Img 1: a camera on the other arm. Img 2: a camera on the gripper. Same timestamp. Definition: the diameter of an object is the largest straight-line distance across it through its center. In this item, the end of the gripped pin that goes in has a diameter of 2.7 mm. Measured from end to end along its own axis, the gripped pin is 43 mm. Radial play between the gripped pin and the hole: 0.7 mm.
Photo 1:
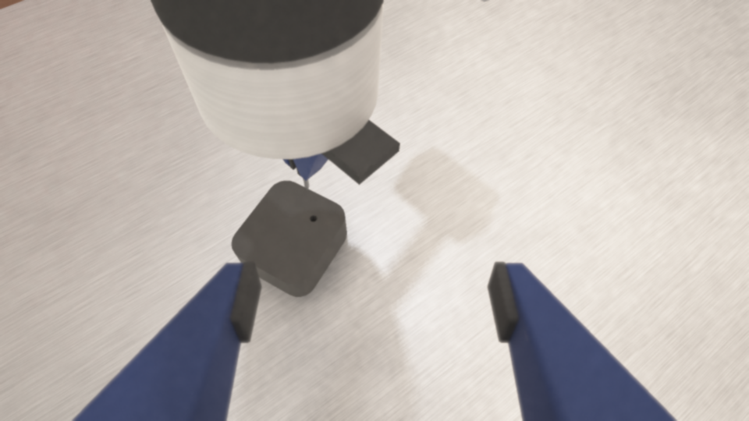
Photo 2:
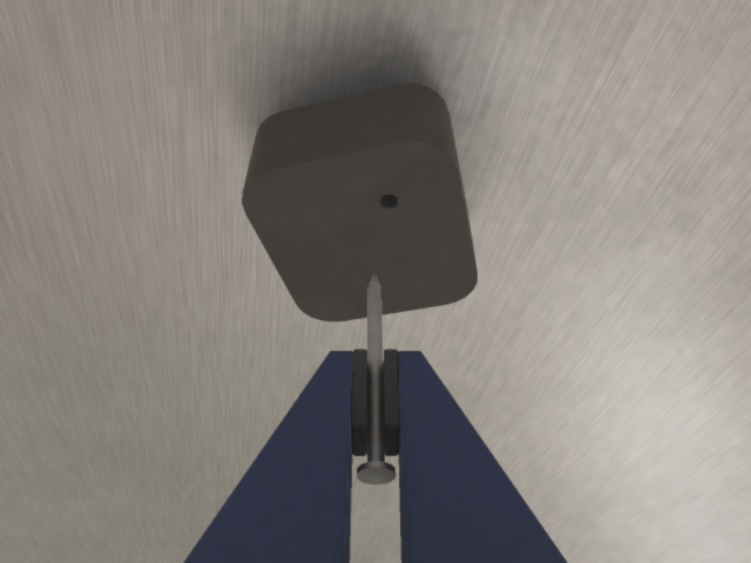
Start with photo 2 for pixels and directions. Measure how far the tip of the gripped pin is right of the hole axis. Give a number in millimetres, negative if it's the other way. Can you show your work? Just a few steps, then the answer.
Tip at (374,273), hole at (388,201)
Gap along the axis ≈ 25.0 mm
Pushed straight in, it lands at (374,192)
Its miss has a component of 14.4 px left
Scale that way ≈ 4.35 px/mm
Offset = 14.4 / 4.35 = 3.3 mm
Final answer: -3.3
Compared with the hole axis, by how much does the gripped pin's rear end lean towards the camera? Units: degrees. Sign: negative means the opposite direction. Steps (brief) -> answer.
If it were straight, the gripped pin would be seen about 47° from end-on
It's seen about 46° from end-on
Its rear end leans 47 - 46 = 1° towards the camera, so its tip points away from the camera
Final answer: 1
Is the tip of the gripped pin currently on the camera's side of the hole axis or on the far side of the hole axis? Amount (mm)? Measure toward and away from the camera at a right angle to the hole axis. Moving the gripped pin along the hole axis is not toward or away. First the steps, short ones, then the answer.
Photo 2: tip at (374,273), hole at (388,201)
Photo 1: tip at (307,189), hole at (313,218)
Let g be the gap along the axis, d the offset away from photo 2's camera, and s the offset to the right in photo 2
s ≈ -3.3 mm
In photo 2 it looks 14.1 mm out along the axis: 0.65 g + 0.76 d + 0.01 s = 14.1
In photo 1 it looks 15.7 mm out along the axis: 0.47 g - 0.46 d - 0.75 s = 15.7
Solving: g = 25.2 mm, d = -3.0 mm
Final answer: Camera's side, 3.0 mm
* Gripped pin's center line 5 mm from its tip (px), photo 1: (306,184)
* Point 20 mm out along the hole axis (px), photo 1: (309,201)
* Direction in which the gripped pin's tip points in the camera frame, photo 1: [-0.02, 0.48, 0.88]
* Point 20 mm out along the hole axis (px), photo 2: (390,264)
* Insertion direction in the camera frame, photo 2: [0.00, -0.75, 0.67]
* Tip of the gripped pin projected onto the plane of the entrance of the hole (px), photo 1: (313,211)
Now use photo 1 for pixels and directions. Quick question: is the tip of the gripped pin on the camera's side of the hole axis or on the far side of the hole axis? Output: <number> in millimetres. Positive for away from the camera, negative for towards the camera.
4.3
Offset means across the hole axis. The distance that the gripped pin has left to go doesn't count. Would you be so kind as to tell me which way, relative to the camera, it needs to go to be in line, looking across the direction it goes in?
Toward the camera
